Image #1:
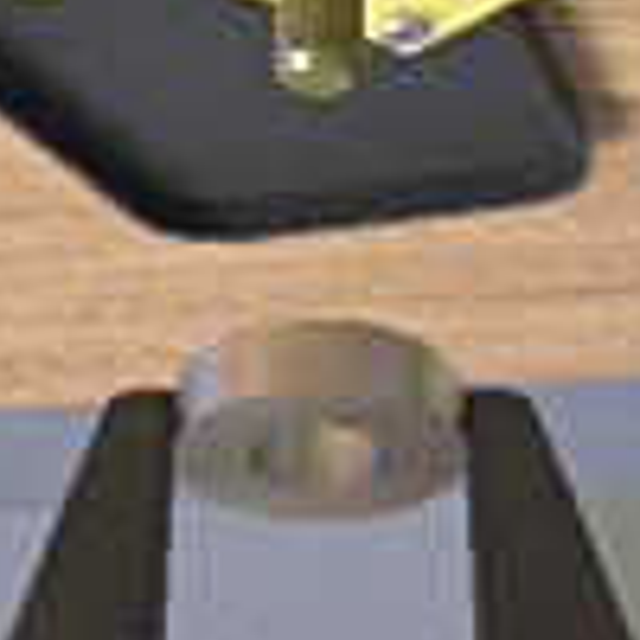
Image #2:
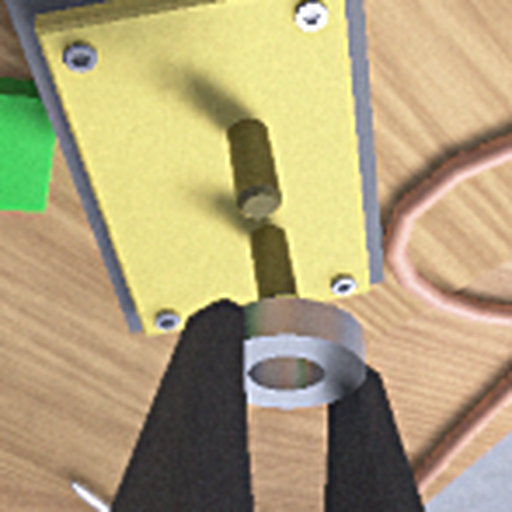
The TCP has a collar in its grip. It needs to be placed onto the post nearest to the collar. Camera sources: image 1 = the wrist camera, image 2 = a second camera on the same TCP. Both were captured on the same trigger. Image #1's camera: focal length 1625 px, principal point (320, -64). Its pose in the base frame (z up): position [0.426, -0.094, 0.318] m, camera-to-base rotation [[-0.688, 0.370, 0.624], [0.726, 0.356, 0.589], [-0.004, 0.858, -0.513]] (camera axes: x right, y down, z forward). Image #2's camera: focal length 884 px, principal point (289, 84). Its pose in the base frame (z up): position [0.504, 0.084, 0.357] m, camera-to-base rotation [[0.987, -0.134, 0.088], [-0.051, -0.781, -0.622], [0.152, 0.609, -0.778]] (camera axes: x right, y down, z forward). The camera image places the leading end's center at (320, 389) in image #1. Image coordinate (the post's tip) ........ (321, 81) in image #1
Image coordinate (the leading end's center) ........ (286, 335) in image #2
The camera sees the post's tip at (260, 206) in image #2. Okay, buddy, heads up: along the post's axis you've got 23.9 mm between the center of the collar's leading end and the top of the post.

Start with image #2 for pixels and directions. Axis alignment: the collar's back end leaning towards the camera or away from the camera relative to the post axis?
Away
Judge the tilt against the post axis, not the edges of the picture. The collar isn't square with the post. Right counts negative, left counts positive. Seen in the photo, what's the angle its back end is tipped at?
10°
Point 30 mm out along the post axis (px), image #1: (319, 475)
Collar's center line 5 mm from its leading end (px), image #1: (320, 456)
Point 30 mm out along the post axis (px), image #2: (290, 378)
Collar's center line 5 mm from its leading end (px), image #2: (286, 371)
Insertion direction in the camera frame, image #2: [-0.15, -0.61, 0.78]
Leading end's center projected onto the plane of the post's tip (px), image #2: (263, 204)
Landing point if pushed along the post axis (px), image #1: (321, 85)
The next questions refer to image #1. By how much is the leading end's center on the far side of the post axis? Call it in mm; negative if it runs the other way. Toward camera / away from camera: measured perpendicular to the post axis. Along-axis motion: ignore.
1
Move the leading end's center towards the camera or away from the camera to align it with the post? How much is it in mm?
1 mm towards
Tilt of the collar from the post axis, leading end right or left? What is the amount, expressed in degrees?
0°
